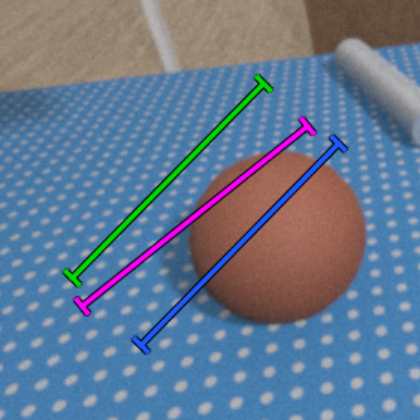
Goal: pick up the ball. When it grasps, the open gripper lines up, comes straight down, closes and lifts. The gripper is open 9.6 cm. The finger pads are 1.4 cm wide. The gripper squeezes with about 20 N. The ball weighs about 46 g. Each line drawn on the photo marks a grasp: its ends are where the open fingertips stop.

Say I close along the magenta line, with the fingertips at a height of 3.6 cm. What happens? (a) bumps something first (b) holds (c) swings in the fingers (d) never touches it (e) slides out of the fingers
e
